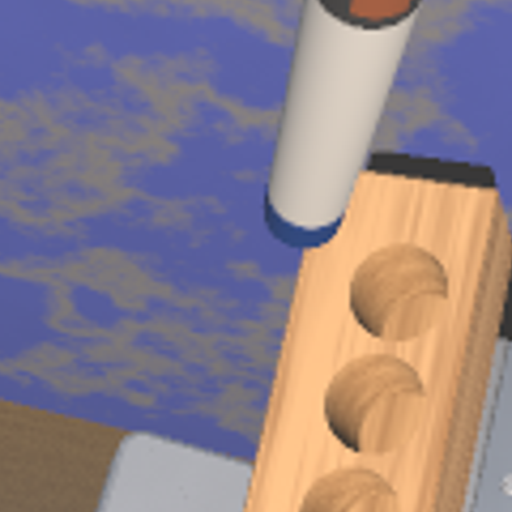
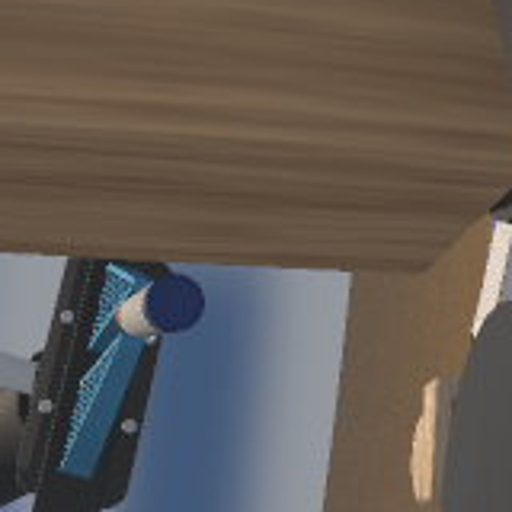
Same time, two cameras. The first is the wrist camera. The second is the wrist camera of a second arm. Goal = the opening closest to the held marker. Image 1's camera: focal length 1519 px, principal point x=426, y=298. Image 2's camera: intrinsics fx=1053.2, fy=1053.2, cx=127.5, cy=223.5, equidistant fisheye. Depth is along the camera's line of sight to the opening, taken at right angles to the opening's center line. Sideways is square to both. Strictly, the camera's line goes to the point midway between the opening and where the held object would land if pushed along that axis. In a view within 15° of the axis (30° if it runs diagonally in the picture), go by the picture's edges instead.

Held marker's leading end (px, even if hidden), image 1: x=302, y=213
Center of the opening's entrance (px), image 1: x=398, y=292
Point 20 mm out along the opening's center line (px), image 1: x=379, y=258
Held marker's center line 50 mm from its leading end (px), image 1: x=342, y=69
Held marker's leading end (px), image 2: x=176, y=302
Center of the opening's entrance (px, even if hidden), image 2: x=272, y=152
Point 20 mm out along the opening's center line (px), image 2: x=240, y=209
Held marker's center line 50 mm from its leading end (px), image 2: x=149, y=312
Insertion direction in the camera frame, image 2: [0.14, -0.41, -0.90]
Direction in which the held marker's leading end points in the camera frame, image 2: [0.08, -0.12, -0.99]
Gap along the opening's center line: 54 mm
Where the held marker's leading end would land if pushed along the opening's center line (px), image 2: x=244, y=174
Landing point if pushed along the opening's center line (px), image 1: x=370, y=312
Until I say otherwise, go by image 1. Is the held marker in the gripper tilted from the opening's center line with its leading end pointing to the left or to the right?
Left
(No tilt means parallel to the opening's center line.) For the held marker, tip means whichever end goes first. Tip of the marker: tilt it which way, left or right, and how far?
18° to the right
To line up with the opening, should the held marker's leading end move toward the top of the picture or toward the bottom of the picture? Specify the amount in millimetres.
Up, 3 mm
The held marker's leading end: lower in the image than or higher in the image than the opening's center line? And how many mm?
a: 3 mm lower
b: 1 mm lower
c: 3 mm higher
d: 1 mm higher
a
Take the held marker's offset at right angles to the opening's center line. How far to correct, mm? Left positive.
-5 mm
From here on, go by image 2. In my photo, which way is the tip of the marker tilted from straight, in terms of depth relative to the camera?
Toward the camera
